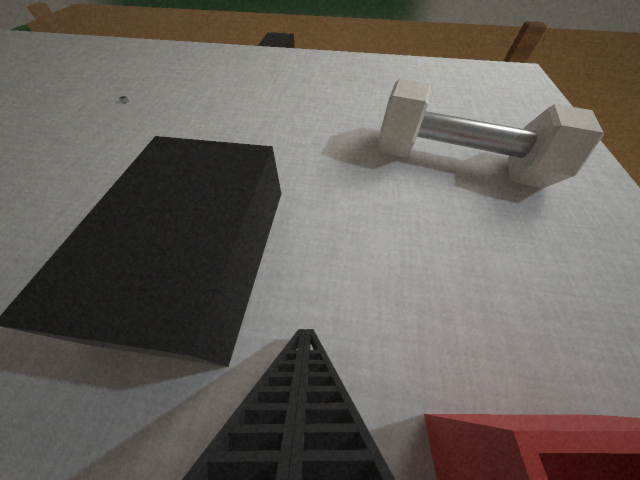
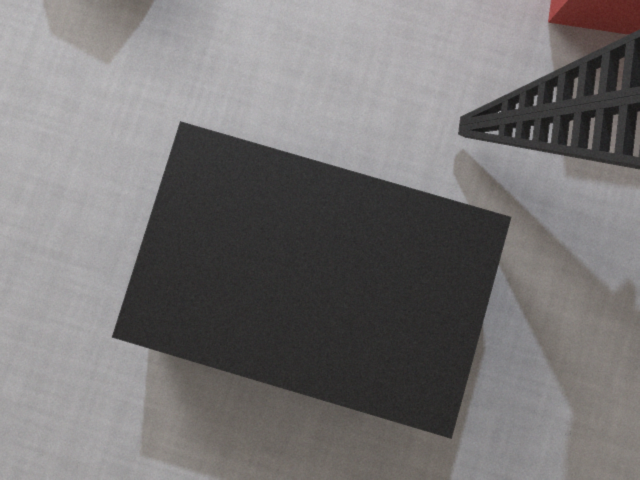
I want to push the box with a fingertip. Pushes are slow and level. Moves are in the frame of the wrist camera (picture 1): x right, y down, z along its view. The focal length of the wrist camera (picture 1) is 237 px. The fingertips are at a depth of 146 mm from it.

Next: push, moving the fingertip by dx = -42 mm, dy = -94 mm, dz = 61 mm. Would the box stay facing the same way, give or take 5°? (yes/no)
no
